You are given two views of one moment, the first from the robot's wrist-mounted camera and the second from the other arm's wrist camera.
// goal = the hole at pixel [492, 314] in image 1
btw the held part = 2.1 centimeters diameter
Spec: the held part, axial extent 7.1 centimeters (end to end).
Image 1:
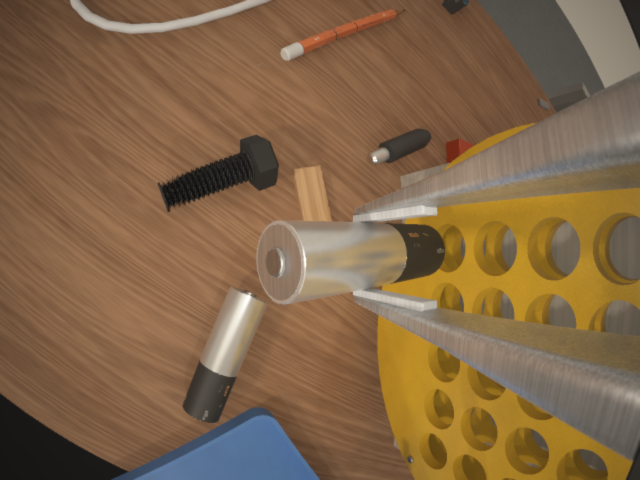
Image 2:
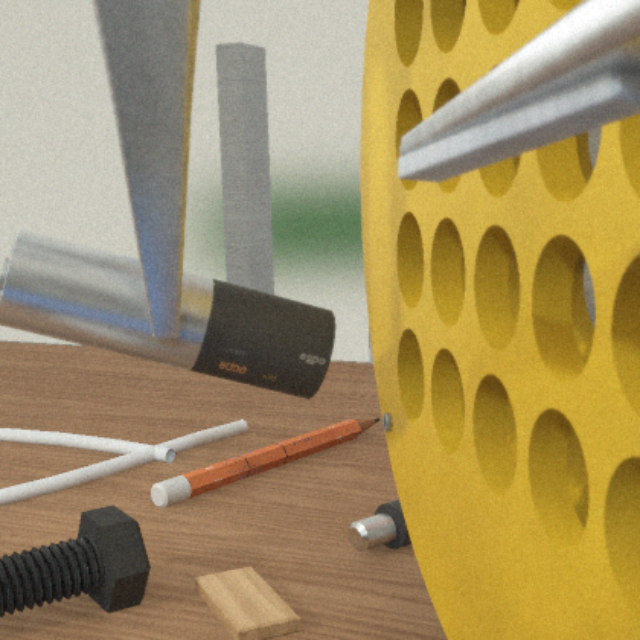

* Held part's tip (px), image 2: (320, 354)
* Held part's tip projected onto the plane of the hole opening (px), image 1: (457, 249)
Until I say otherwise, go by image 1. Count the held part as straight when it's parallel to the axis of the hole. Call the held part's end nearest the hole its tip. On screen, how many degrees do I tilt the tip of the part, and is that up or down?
5°, down
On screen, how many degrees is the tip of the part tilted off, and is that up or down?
5°, up
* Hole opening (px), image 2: (447, 272)
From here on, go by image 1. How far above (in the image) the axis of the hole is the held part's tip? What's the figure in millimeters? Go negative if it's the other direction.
29.2
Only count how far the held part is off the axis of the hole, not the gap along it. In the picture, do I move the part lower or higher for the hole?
Move it lower in the picture.
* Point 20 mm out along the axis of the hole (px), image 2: (351, 277)
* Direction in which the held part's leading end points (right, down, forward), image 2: [0.93, 0.23, 0.27]
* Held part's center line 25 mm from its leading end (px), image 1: (386, 253)
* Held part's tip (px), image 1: (422, 250)
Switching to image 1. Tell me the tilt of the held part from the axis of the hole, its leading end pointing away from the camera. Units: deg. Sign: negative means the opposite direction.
17
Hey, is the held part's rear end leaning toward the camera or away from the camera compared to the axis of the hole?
Toward
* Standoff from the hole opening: 21.6 mm
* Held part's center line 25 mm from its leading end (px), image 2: (214, 328)
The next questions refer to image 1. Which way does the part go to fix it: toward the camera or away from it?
Toward the camera, 15.7 mm.
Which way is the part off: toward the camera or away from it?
Away from the camera, 15.7 mm.
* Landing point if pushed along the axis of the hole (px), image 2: (411, 348)
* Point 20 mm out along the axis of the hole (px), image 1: (460, 322)
